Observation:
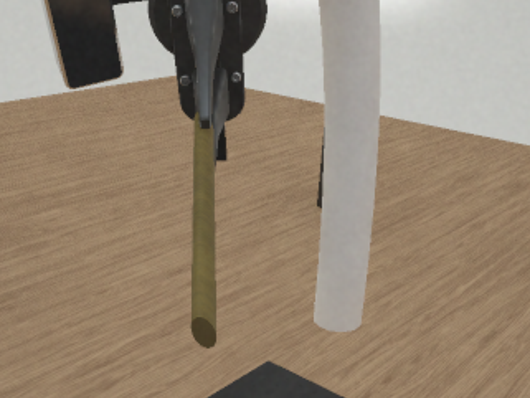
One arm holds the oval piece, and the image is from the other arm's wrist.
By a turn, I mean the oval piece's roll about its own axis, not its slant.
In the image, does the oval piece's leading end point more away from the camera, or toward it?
toward
